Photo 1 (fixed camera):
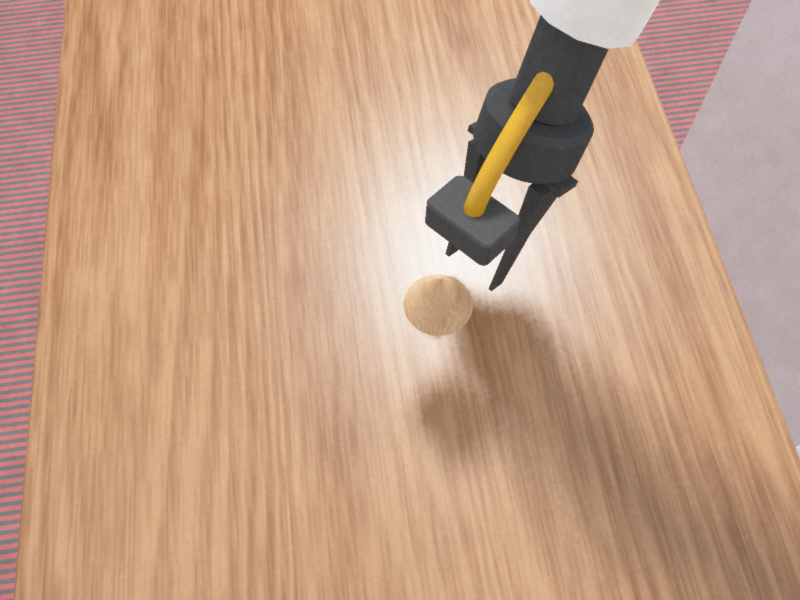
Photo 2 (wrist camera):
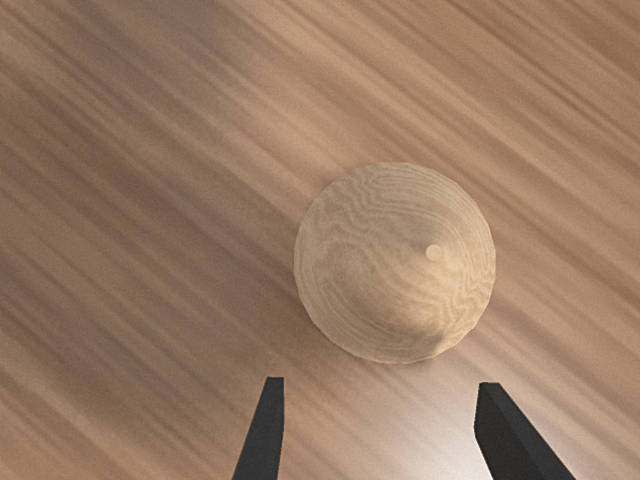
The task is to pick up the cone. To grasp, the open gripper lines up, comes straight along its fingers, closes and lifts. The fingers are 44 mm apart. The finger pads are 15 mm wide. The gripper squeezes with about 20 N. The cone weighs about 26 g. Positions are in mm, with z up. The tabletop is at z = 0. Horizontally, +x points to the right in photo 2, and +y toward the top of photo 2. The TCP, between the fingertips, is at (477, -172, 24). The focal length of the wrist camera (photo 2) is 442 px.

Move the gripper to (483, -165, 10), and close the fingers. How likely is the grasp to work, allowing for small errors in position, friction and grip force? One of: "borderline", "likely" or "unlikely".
unlikely
